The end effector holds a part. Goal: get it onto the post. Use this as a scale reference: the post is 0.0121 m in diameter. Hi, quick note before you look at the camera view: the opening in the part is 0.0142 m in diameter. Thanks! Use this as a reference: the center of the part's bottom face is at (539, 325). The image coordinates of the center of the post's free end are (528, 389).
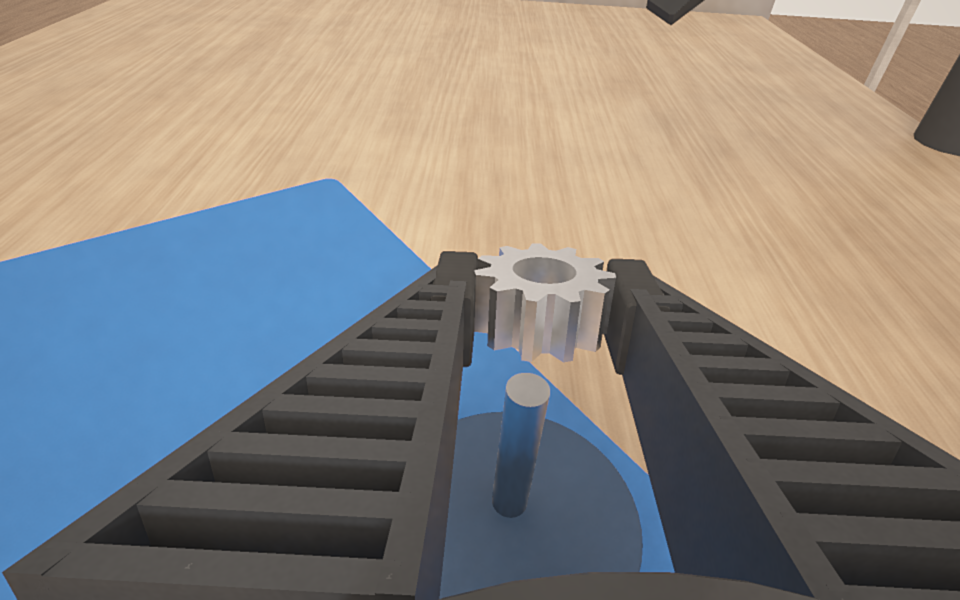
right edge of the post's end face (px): (550, 393)
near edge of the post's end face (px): (525, 406)
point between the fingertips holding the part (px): (539, 287)
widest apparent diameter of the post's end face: 44 px
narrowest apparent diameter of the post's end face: 33 px
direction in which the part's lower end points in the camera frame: [-0.03, 0.89, 0.46]
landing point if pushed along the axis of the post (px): (526, 402)
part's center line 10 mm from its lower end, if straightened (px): (544, 292)
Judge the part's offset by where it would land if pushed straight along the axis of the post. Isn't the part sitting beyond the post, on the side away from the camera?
No
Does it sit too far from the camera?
No.
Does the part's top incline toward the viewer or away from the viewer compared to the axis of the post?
away
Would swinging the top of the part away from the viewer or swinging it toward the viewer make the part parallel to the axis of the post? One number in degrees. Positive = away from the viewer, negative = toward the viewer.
-12
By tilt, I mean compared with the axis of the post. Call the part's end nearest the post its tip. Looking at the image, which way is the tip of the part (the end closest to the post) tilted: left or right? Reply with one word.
right
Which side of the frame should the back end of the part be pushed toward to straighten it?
Right
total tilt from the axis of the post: 12°
